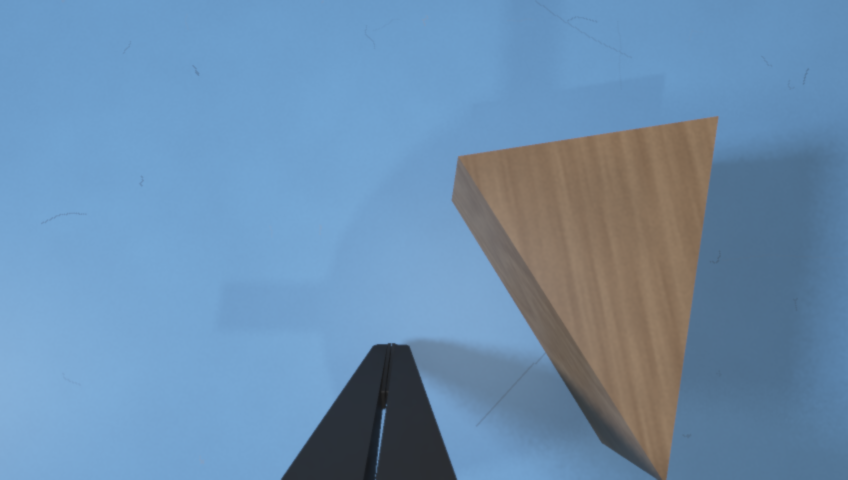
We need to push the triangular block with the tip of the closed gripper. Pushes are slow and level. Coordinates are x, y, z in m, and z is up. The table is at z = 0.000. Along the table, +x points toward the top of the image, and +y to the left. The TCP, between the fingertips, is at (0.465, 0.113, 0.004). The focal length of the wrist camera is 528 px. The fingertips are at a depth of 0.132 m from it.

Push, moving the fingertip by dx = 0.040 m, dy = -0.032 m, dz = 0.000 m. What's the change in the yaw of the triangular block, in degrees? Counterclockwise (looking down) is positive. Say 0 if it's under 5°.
-22
